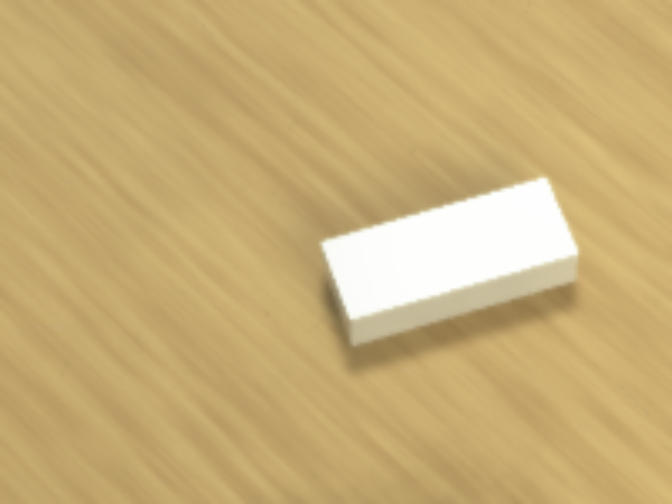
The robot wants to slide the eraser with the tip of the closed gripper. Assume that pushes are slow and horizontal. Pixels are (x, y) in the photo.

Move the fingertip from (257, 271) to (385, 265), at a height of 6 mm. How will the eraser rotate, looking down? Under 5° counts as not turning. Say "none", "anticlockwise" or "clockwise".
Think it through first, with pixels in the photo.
In the photo, it goes mostly right.
The center of mass is at (449, 261).
The push's line passes through the center of mass.
Pushing right, through the center of mass, slides it with almost no turn.
Answer: none
